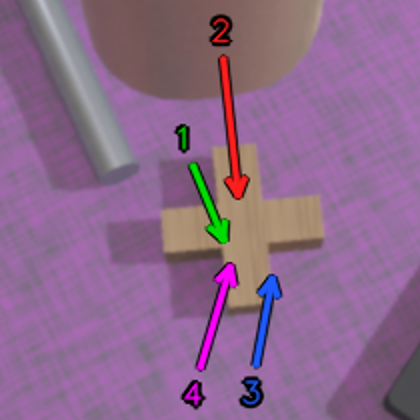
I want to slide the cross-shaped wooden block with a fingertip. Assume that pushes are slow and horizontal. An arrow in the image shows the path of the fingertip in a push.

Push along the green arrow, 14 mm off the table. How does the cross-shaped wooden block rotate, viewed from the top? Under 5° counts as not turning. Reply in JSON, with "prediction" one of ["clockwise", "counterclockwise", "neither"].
{"prediction": "counterclockwise"}
